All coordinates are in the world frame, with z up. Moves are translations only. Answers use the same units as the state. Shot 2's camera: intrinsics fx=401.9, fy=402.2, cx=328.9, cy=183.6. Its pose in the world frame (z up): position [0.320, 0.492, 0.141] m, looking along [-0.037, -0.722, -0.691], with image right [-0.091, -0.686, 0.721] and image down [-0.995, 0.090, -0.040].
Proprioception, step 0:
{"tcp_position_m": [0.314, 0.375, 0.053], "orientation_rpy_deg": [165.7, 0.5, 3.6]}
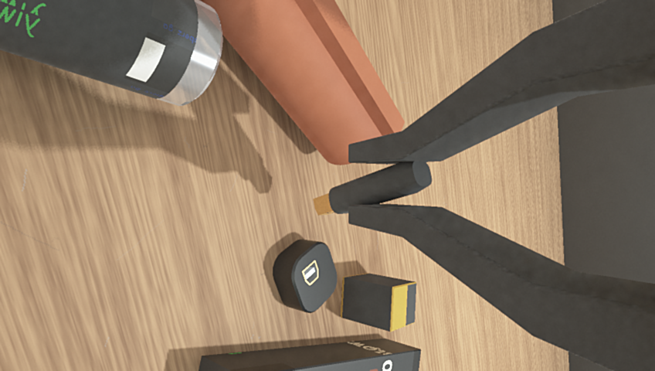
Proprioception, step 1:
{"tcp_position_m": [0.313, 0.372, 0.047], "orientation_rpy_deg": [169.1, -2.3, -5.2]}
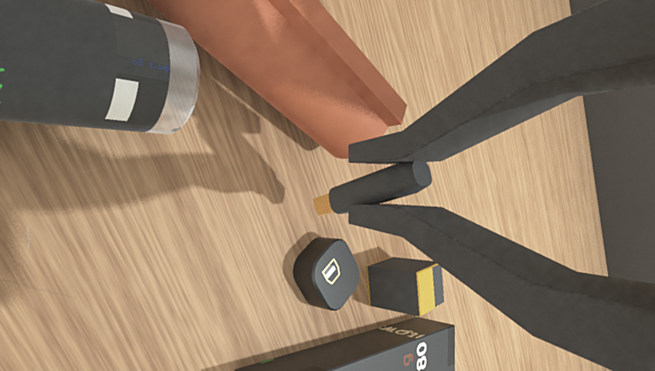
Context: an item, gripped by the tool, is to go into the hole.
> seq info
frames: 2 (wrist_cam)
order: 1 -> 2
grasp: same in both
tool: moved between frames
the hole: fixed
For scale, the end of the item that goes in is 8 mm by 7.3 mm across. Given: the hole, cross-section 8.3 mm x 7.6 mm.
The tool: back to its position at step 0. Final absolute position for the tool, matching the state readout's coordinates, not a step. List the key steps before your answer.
Now at [0.313, 0.372, 0.047]
Move by [0.001, 0.003, 0.006]
x: 0.313 + 0.001 = 0.314
y: 0.372 + 0.003 = 0.375
z: 0.047 + 0.006 = 0.053
So: [0.314, 0.375, 0.053]
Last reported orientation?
[169.1, -2.3, -5.2]
